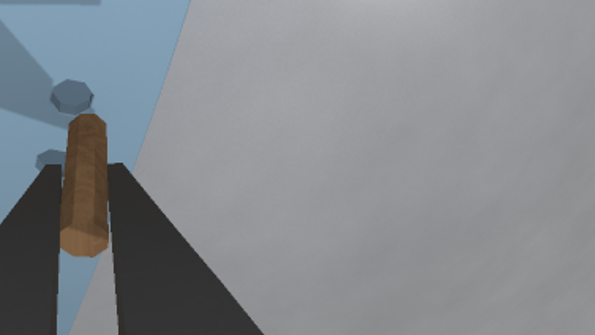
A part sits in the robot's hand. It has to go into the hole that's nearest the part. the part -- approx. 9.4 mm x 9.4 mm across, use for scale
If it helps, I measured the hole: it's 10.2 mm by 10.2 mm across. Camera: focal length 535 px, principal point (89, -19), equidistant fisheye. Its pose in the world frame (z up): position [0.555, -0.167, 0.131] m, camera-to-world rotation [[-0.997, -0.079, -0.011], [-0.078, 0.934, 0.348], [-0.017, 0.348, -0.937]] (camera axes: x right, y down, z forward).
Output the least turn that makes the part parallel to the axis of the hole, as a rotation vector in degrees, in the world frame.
[-3, 0, 0]
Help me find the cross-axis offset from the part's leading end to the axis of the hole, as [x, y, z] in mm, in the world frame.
[4.7, -6.0, 0.0]
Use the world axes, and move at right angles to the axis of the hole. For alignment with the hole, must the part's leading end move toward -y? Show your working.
Move to the right ≈ -4.6 mm, along [-1.00, -0.02, 0.00]
Move further from the camera ≈ -6.1 mm, along [-0.02, 1.00, 0.00]
y: -4.6 × -0.02 + -6.1 × 1.0 = -6.0 mm
So: Yes
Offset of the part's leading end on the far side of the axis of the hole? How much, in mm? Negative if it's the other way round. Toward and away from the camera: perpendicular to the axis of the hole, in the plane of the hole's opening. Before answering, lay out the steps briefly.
Leading end at (87, 129), hole at (71, 98)
Gap along the axis ≈ 4.8 mm
Pushed straight in, it lands at (88, 118)
Its miss has a component of 19.3 px further from the camera
Scale that way ≈ 3.2 px/mm
Offset = 19.3 / 3.2 = 6.0 mm
So: 6.0
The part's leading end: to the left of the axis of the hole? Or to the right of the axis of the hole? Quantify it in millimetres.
4.6 mm right
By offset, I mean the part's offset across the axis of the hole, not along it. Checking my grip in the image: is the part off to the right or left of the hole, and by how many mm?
Right, 4.6 mm
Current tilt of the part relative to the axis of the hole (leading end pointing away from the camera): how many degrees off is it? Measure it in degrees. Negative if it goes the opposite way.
3
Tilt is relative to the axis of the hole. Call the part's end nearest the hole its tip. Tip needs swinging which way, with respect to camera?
Toward the camera.
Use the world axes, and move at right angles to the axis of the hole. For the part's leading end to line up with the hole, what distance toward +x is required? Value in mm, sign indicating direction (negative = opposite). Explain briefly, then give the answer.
Move to the right ≈ -4.6 mm, along [-1.00, -0.02, 0.00]
Move further from the camera ≈ -6.1 mm, along [-0.02, 1.00, 0.00]
x: -4.6 × -1.0 + -6.1 × -0.02 = 4.7 mm
So: 4.7
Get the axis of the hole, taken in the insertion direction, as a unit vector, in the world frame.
[0.00, 0.00, -1.00]
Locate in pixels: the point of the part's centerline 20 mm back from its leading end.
(86, 178)
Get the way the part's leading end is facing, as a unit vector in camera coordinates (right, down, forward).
[0.02, -0.30, 0.96]
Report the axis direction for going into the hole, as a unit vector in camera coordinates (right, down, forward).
[0.02, -0.35, 0.94]
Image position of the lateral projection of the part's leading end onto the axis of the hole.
(70, 109)
